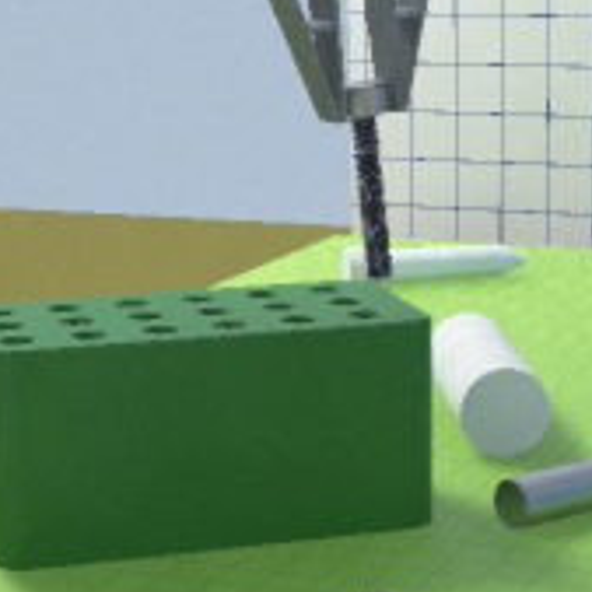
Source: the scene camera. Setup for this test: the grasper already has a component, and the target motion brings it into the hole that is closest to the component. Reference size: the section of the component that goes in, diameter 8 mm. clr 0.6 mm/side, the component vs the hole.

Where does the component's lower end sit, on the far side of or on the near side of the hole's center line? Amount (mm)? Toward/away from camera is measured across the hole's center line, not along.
Unclear from this view: somewhere between 14.0 mm to the near side and 6.0 mm to the far side. I'd look again from closer, or from another side.
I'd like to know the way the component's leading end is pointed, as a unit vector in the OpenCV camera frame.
[0.10, 0.95, 0.30]
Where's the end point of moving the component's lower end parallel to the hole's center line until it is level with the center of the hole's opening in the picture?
(380, 313)
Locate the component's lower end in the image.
(379, 276)
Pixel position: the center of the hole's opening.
(365, 314)
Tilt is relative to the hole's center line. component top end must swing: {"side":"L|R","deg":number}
{"side":"R","deg":5}
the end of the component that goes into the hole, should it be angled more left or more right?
left
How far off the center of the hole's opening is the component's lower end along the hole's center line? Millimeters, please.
10.5 mm
